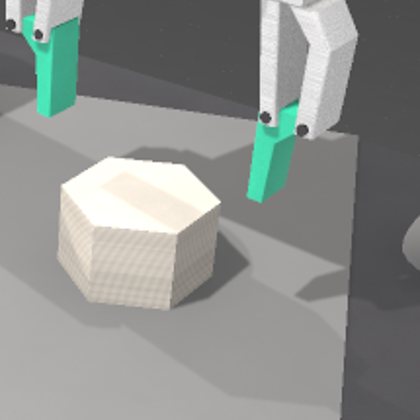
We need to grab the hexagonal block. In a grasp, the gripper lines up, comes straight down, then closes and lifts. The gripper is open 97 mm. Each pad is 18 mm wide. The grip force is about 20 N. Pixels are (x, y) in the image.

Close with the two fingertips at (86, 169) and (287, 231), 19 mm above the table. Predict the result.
It slips out as the fingers close.
